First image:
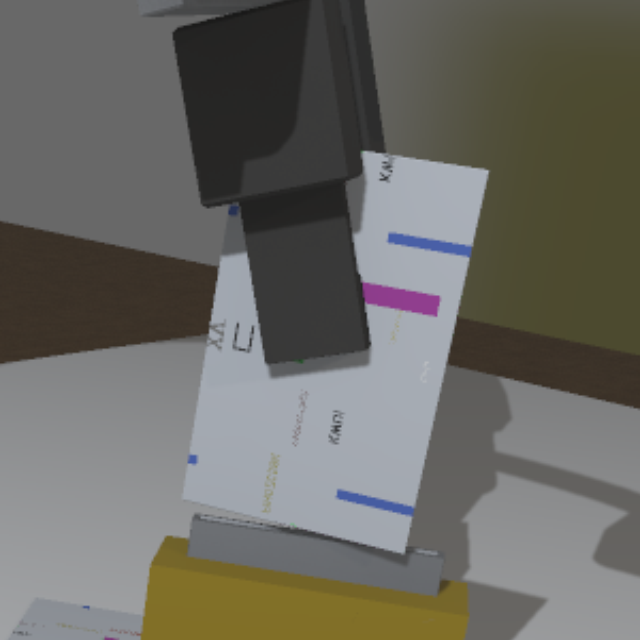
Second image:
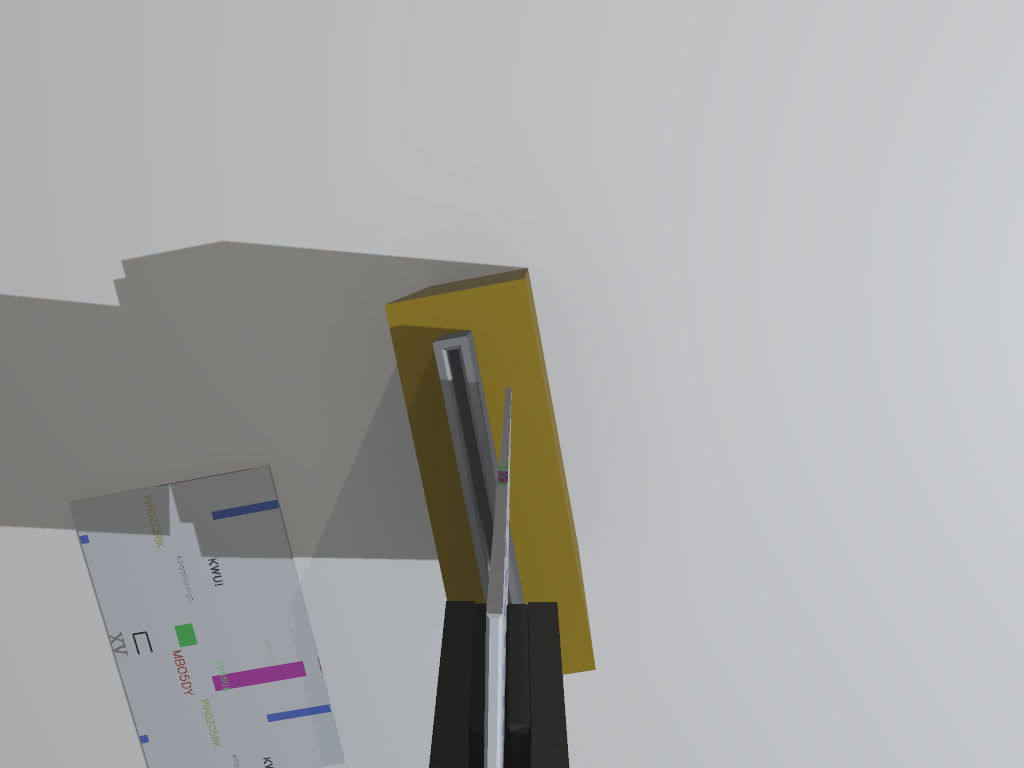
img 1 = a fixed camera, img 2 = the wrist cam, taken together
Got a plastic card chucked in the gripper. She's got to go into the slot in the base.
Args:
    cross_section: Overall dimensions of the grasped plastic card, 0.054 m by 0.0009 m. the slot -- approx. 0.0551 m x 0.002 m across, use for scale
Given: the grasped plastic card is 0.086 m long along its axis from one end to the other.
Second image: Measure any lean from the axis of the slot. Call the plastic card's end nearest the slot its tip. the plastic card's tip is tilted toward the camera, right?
no

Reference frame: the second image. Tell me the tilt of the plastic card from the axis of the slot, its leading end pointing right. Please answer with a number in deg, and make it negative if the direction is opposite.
-1

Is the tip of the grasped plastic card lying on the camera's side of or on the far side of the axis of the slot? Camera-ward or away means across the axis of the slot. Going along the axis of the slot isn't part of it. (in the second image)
Far side

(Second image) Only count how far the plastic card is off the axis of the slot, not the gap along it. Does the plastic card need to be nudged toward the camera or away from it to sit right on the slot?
Toward it

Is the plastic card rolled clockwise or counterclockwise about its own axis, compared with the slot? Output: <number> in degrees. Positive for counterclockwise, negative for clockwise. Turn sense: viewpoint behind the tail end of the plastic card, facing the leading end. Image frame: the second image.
-11

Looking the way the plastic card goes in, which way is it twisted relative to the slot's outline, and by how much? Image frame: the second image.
Clockwise, 11°

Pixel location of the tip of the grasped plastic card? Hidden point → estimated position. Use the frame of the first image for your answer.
(290, 526)

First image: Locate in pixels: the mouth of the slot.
(316, 535)

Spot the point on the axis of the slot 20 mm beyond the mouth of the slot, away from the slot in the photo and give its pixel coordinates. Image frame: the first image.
(330, 453)

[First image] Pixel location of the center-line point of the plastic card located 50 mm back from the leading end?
(330, 316)

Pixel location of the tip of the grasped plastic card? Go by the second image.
(506, 549)

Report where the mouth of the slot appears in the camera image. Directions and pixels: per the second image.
(484, 511)

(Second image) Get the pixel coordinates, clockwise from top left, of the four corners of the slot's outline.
(446, 353), (458, 351), (519, 659), (508, 661)

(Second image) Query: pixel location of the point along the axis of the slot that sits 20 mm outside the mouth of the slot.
(475, 558)

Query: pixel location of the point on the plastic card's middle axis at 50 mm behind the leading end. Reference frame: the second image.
(500, 715)

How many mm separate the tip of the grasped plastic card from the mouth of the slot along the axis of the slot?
2.1 mm

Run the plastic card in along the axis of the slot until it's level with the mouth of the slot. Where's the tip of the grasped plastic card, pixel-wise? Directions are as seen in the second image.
(506, 544)

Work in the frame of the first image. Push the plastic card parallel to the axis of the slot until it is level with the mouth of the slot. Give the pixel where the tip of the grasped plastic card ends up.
(289, 534)
